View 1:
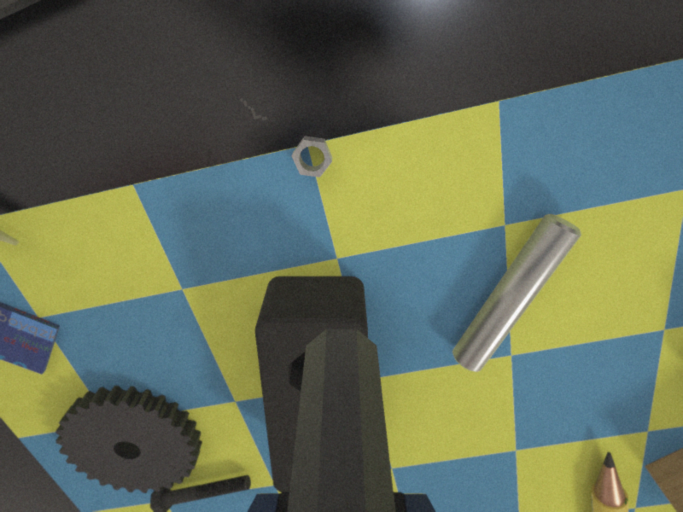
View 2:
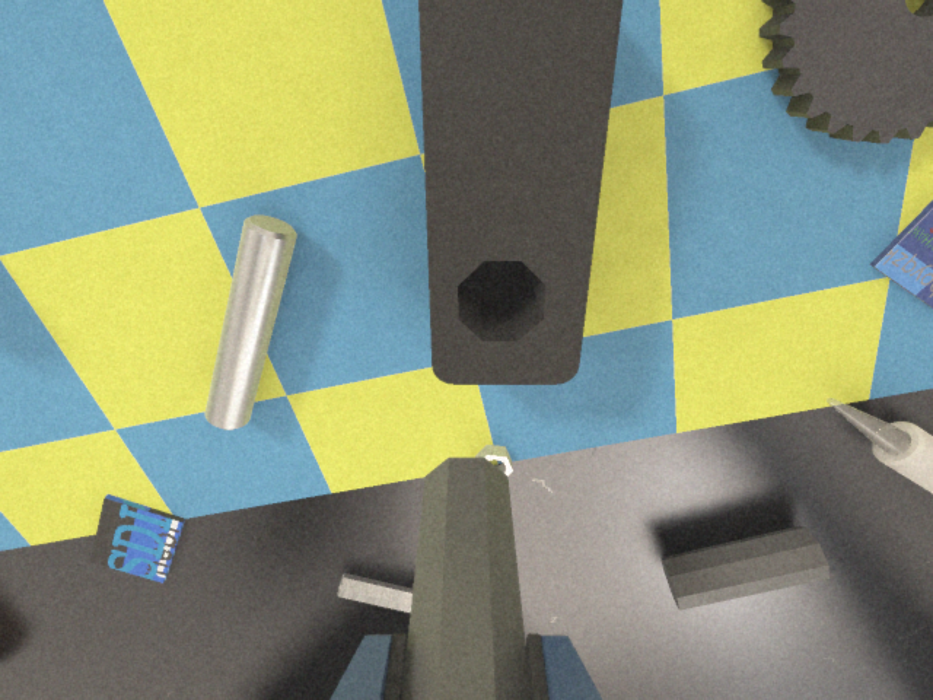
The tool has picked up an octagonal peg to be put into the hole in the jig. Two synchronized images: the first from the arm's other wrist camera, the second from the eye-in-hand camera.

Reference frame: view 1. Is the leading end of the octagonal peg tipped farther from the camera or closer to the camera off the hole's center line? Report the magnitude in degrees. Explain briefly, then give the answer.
If it were straight, the octagonal peg would be seen about 41° from end-on
It's seen about 41° from end-on
Its back end leans 41 - 41 = 0°
=> 0°

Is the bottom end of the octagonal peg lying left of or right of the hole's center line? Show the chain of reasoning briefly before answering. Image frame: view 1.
Leading end at (341, 356), hole at (317, 374)
Gap along the axis ≈ 23.6 mm
Pushed straight in, it lands at (341, 297)
Its miss has a component of 20.4 px right
Scale that way ≈ 3.53 px/mm
Offset = 20.4 / 3.53 = 5.8 mm
=> Right

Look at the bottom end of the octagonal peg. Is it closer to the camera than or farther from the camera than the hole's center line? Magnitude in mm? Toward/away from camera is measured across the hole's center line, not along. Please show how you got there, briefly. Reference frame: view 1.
View 1: leading end at (341, 356), hole at (317, 374)
View 2: leading end at (466, 489), hole at (501, 302)
Let g be the gap along the axis, d the offset away from view 1's camera, and s the offset to the right in view 1
s ≈ 5.8 mm
In view 1 it looks -4.1 mm out along the axis: 0.69 g + 0.72 d - 0.02 s = -4.1
In view 2 it looks 33.0 mm out along the axis: 0.39 g - 0.9 d - 0.21 s = 33.0
Solving: g = 23.3 mm, d = -27.9 mm
=> Closer, 27.9 mm
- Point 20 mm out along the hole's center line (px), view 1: (313, 430)
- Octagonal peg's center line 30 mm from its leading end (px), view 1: (341, 487)
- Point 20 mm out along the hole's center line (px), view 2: (508, 348)
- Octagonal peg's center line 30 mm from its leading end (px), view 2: (466, 648)
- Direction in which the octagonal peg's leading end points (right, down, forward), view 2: [0.00, -0.47, 0.88]
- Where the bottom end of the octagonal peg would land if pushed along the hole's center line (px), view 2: (466, 415)

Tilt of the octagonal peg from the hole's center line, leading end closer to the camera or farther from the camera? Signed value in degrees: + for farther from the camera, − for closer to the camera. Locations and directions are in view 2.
0
